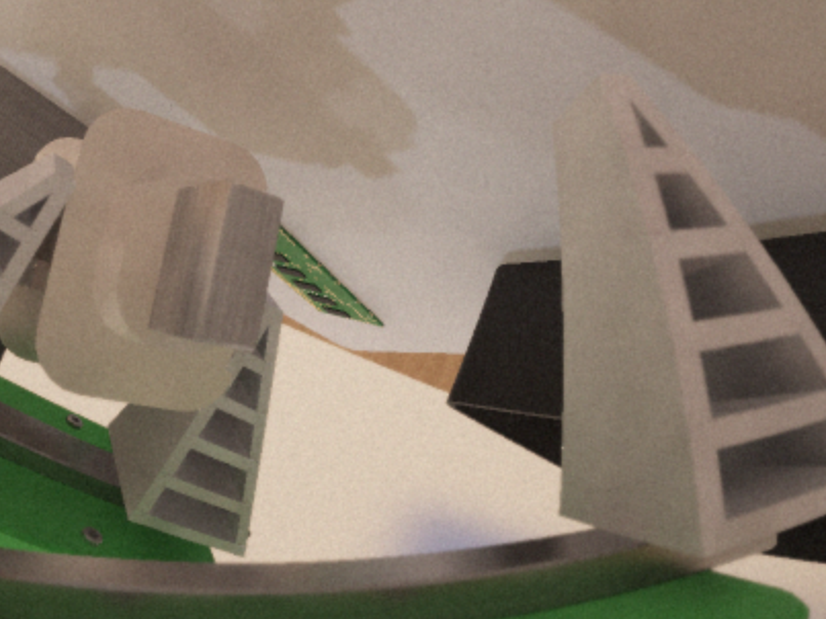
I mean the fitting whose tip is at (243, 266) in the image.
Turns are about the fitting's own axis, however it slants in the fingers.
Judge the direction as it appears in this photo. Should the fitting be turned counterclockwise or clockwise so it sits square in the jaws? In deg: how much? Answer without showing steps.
Clockwise, 15.4°
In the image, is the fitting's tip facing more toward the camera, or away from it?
Toward
